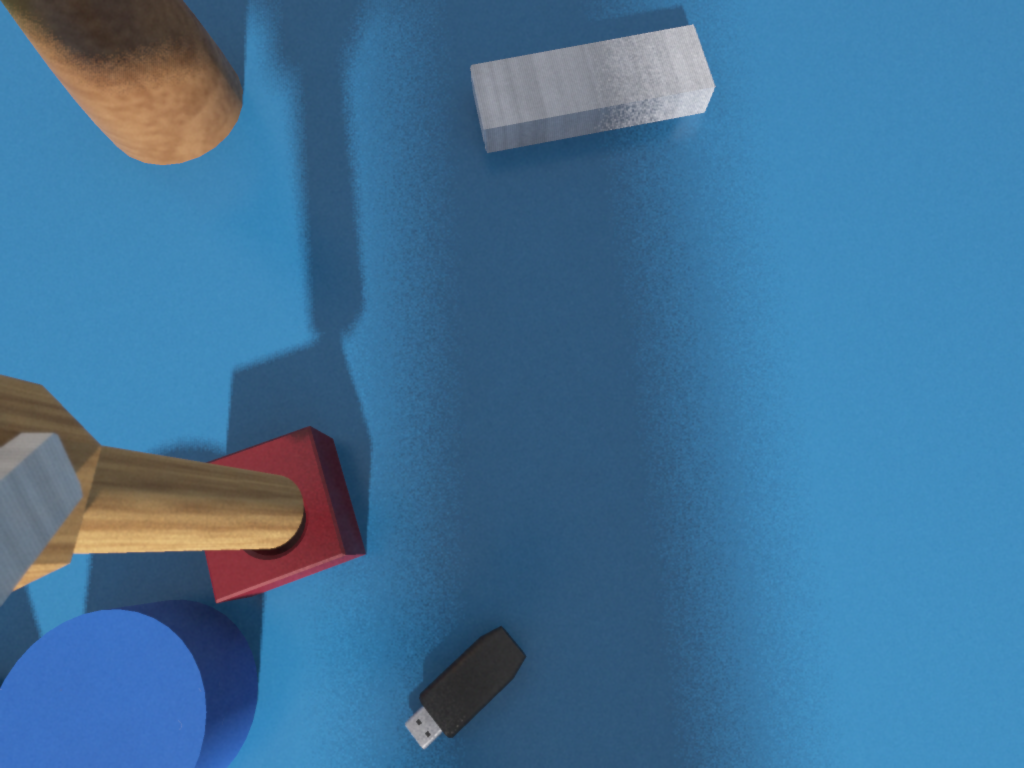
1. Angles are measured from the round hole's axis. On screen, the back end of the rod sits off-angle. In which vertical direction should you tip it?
Up
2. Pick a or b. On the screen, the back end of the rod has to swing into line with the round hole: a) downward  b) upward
b
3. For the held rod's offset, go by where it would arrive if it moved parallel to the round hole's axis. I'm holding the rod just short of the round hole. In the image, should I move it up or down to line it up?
down
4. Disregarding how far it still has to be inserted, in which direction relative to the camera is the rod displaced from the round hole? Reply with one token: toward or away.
toward
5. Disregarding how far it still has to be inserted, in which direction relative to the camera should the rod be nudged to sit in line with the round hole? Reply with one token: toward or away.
away
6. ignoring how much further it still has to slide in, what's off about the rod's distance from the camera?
it's too close
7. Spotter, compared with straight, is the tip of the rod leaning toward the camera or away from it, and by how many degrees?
Toward the camera, 11°
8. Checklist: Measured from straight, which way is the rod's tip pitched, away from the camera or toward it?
The tip is pitched 11° toward the camera.
